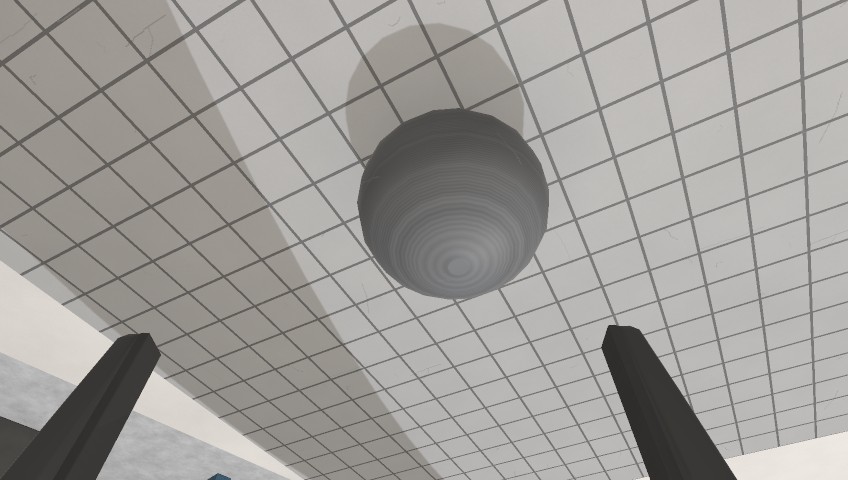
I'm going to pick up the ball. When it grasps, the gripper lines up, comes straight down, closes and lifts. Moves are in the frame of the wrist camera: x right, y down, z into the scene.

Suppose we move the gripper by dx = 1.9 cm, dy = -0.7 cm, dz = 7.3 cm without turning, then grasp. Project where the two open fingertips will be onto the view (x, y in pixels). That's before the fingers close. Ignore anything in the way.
(323, 280) and (582, 276)

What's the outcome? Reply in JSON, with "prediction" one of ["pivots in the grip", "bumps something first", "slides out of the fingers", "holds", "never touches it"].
{"prediction": "slides out of the fingers"}

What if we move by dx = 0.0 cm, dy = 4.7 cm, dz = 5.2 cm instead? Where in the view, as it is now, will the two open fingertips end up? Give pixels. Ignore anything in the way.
(248, 458) and (541, 453)

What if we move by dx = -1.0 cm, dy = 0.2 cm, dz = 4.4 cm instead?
(203, 318) and (513, 312)

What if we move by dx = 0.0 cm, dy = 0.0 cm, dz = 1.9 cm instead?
(199, 326) and (574, 319)

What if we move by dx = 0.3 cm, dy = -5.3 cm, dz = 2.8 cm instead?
(225, 119) and (573, 112)
